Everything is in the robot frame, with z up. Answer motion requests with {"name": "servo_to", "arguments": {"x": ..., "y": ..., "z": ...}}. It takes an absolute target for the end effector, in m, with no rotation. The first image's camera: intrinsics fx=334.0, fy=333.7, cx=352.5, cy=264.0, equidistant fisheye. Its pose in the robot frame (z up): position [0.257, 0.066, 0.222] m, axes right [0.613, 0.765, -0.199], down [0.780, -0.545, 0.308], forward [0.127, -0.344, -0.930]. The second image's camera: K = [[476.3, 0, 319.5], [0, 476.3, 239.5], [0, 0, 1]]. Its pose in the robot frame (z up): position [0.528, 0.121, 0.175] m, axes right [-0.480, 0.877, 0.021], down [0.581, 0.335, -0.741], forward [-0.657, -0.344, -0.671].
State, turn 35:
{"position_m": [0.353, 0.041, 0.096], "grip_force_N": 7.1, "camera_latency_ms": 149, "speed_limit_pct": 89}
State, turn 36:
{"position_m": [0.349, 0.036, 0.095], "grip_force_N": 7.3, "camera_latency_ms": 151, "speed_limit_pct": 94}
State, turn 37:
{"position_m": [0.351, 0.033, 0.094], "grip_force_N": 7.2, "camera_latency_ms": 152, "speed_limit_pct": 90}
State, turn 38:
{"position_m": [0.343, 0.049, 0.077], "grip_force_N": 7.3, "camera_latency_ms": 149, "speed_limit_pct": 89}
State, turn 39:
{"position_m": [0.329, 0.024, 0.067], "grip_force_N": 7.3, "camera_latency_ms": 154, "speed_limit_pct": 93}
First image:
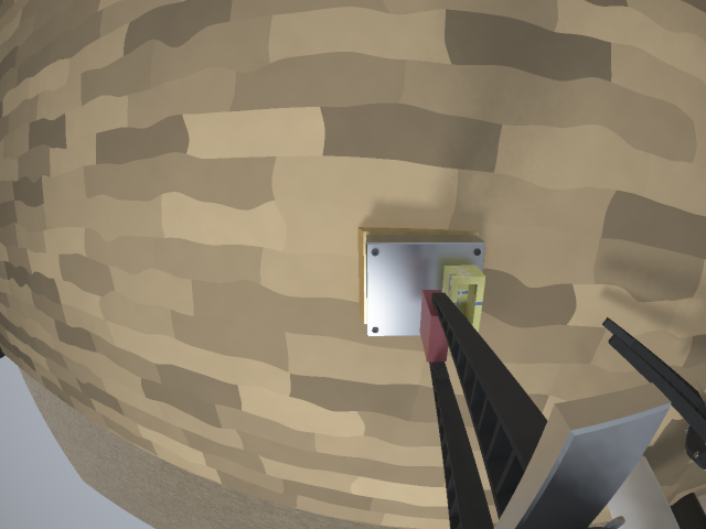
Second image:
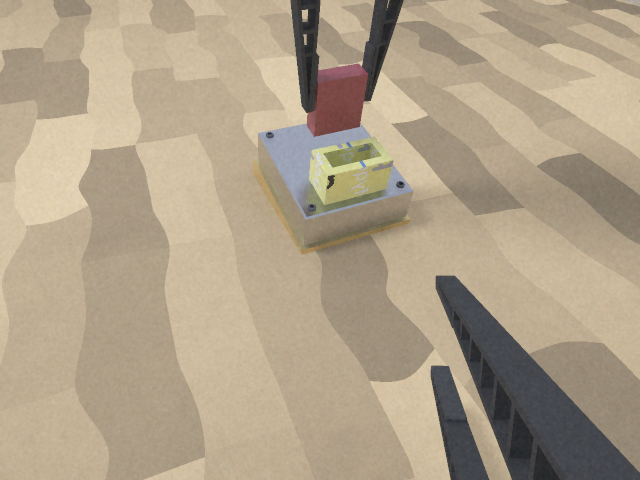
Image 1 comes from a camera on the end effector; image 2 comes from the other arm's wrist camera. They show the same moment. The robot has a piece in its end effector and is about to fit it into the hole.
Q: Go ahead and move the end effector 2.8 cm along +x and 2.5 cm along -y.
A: {"name": "servo_to", "arguments": {"x": 0.357, "y": -0.001, "z": 0.067}}
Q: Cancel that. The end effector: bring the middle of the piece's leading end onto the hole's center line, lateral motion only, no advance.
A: {"name": "servo_to", "arguments": {"x": 0.341, "y": 0.042, "z": 0.064}}
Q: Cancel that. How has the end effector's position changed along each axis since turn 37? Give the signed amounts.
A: [-0.022, -0.009, -0.027]
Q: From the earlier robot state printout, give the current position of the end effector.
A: [0.329, 0.024, 0.067]
